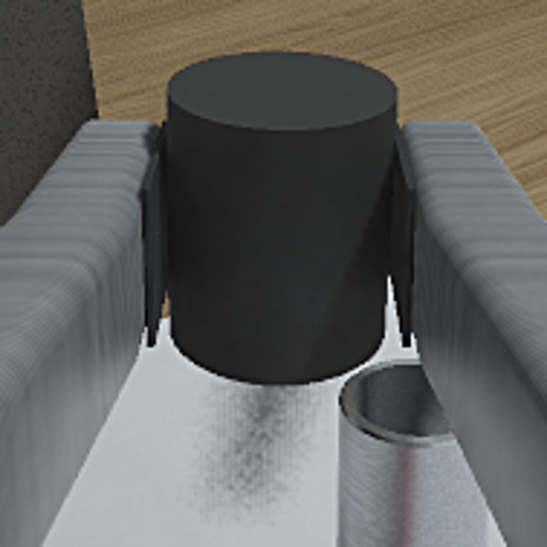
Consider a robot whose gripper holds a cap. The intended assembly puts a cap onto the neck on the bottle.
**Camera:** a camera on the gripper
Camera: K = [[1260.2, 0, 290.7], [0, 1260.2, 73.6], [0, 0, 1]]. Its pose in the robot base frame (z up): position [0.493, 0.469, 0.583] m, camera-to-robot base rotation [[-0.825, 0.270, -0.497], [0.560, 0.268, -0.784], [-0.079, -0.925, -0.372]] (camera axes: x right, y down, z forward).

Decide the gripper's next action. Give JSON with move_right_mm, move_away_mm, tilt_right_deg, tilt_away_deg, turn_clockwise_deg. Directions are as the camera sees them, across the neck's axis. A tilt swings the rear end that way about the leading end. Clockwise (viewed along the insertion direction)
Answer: {"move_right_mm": 14.6, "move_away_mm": 2.8, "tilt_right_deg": -1, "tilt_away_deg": 0, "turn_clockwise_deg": 0}
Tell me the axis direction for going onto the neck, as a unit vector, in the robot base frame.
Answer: [0.10, 0.00, -1.00]
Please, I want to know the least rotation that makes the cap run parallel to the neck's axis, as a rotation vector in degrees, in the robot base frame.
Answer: [1, 1, 0]
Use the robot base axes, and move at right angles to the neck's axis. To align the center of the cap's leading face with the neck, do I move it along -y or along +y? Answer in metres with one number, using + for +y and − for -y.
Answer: 0.0066
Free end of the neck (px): (416, 398)
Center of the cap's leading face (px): (277, 327)
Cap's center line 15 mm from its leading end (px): (280, 193)
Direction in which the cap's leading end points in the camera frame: [-0.02, 0.94, 0.33]
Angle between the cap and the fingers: 86°
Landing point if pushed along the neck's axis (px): (277, 409)
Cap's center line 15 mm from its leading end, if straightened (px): (277, 192)
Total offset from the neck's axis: 0.0149 m
